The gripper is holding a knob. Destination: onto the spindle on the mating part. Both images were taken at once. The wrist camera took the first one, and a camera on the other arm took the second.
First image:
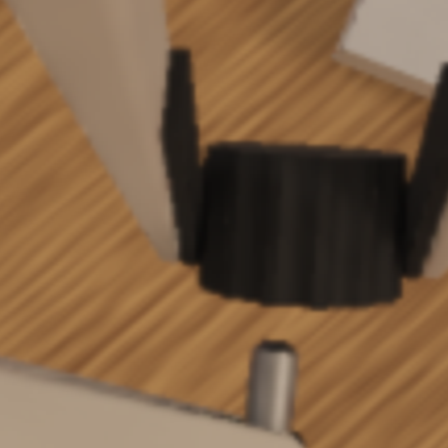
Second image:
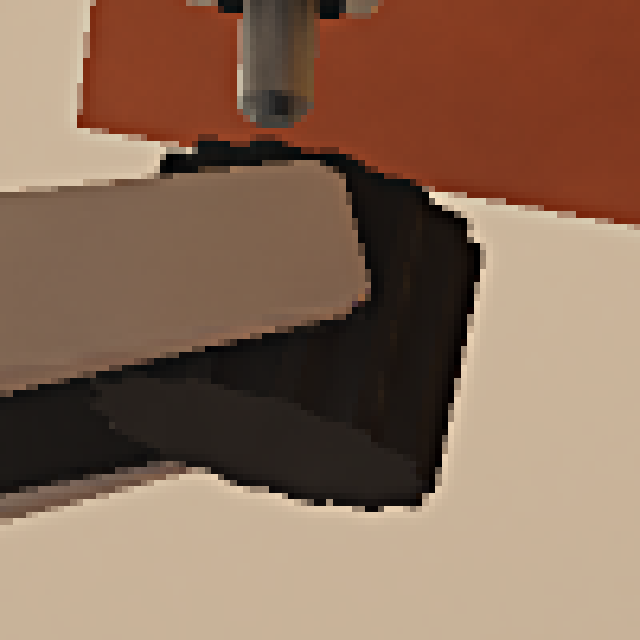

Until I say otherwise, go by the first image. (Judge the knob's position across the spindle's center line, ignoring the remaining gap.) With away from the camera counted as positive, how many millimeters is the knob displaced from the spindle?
3.9 mm
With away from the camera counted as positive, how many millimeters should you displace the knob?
-3.9 mm
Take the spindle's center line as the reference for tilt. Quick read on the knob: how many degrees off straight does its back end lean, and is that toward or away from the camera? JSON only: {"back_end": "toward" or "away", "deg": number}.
{"back_end": "toward", "deg": 12}
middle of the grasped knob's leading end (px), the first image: (299, 290)
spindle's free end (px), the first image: (276, 340)
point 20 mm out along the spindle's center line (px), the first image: (294, 175)
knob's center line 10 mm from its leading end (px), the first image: (303, 210)
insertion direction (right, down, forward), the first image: [-0.11, 0.97, -0.22]
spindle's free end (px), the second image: (273, 122)
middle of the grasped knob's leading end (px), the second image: (318, 215)
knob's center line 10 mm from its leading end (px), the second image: (285, 342)
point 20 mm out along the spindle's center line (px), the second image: (258, 391)
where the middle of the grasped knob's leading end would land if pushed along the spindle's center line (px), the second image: (321, 135)
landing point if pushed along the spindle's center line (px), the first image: (293, 342)
